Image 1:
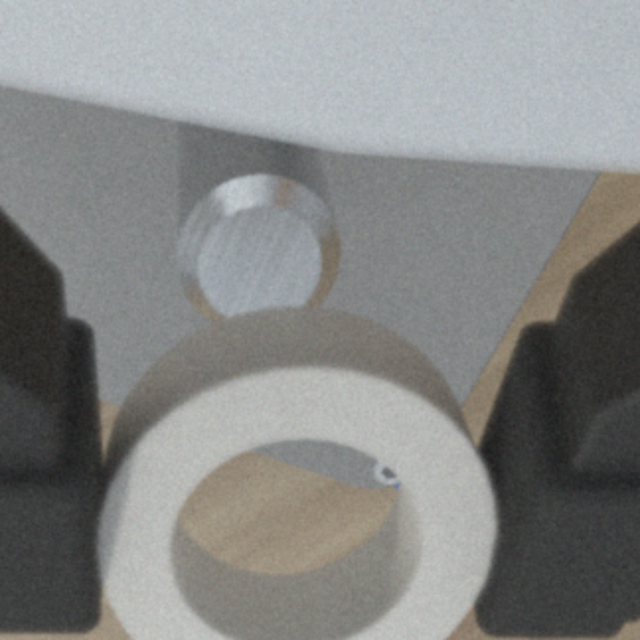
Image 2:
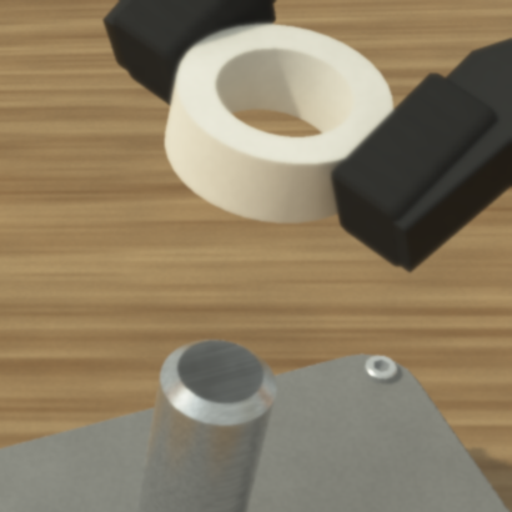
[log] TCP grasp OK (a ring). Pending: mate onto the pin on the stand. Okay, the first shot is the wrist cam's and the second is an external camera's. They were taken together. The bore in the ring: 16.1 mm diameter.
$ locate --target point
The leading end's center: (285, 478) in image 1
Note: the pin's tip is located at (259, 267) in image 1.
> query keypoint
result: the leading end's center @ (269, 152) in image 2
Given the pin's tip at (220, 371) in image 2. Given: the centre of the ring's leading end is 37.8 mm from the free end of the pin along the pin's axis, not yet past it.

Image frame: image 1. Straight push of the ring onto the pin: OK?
No. Move the ring 0.8 mm to the far side. Then guide it straight on.
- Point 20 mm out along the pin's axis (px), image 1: (271, 368)
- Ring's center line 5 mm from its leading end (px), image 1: (290, 516)
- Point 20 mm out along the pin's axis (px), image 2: (243, 263)
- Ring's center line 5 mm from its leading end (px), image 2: (277, 120)
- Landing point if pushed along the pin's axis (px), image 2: (223, 368)
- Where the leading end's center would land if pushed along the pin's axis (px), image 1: (258, 258)
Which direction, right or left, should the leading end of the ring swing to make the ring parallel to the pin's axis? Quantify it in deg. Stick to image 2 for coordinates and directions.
Right, 1°
